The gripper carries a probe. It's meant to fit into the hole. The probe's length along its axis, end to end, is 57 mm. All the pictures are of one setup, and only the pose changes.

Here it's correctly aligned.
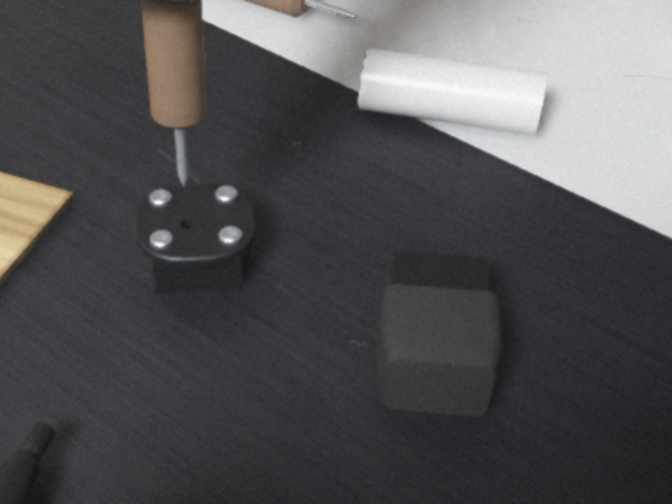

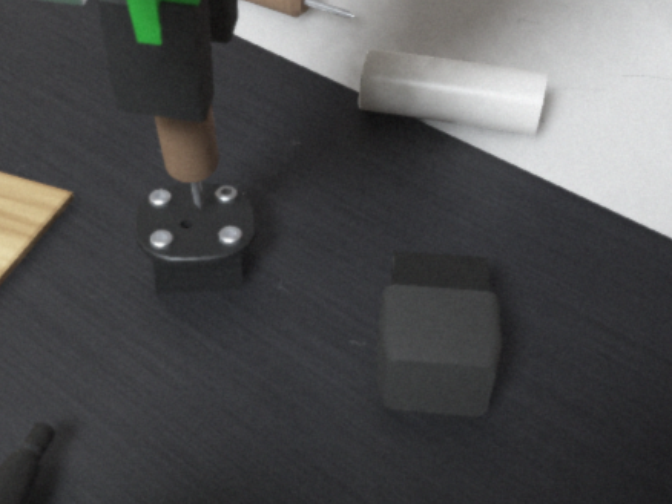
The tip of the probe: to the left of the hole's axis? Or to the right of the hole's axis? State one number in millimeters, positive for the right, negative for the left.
3

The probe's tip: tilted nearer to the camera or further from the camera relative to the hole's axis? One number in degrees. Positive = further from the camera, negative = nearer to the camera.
18

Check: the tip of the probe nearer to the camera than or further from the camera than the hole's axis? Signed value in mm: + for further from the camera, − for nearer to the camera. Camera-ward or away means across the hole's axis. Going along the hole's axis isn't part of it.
3

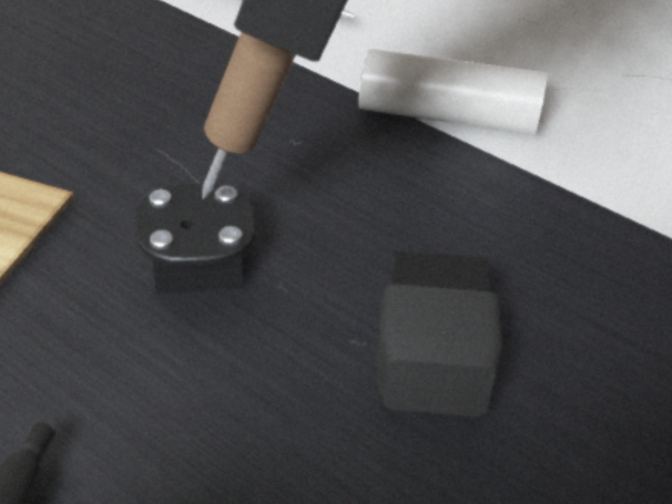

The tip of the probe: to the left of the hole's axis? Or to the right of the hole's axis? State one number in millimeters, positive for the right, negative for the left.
4

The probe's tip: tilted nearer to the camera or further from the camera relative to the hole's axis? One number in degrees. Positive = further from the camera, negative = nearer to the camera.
6

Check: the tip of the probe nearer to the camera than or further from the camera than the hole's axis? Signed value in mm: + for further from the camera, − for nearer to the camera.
1

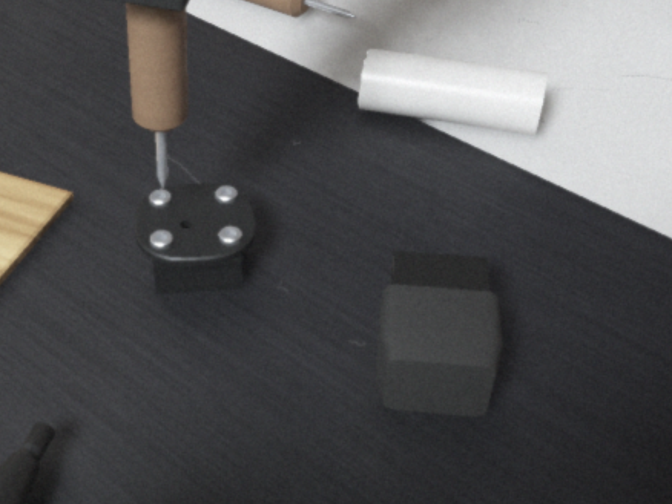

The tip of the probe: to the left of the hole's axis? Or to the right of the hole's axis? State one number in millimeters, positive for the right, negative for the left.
-4

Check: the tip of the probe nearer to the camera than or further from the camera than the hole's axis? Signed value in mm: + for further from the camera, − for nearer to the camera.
1

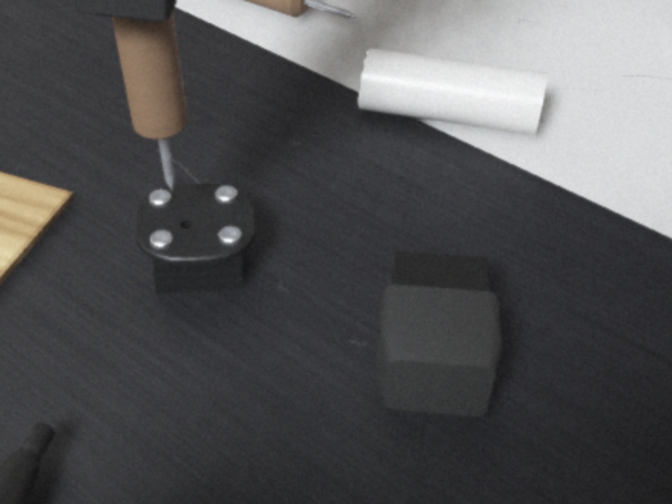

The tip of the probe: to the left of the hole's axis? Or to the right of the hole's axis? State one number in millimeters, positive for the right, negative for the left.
-2

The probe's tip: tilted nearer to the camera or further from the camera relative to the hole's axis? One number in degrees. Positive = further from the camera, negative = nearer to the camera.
4

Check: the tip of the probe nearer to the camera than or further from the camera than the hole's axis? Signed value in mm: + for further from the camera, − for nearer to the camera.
1

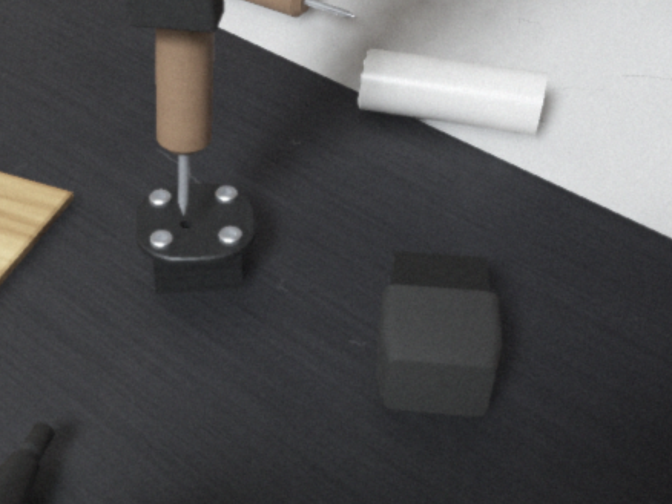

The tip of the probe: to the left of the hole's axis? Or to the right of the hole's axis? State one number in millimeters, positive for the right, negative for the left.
0

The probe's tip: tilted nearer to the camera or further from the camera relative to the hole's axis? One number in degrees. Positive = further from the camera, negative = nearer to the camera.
-5

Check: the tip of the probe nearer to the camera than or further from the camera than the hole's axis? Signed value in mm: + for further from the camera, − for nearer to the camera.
-2

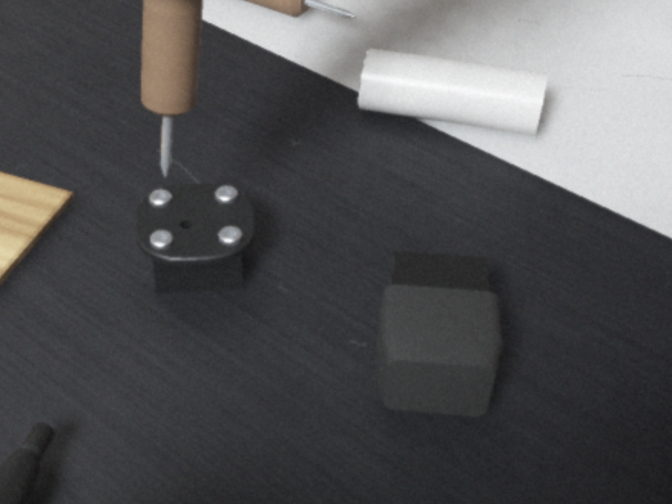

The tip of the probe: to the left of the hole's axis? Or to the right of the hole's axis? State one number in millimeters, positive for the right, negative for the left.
-4

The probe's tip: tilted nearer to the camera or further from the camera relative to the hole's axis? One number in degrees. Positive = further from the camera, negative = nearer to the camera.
-2

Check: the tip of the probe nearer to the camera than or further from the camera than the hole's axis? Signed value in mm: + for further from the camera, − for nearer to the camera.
1

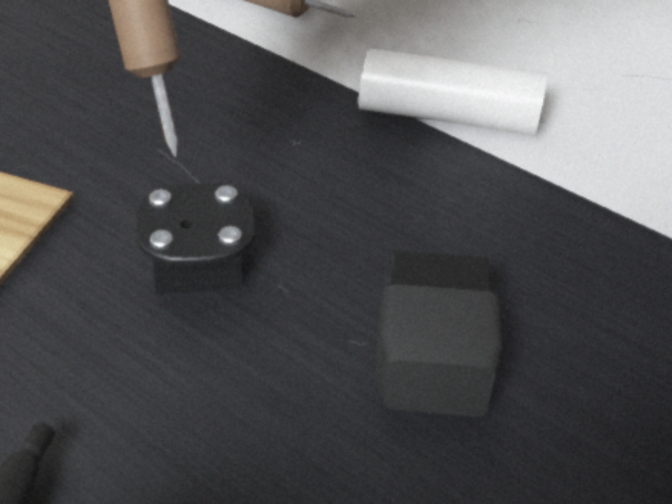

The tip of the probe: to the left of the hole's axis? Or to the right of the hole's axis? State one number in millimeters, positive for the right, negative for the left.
-1

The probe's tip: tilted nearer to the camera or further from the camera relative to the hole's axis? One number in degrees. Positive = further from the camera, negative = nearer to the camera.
-25

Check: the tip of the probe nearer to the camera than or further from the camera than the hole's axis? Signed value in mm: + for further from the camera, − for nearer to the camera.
-4
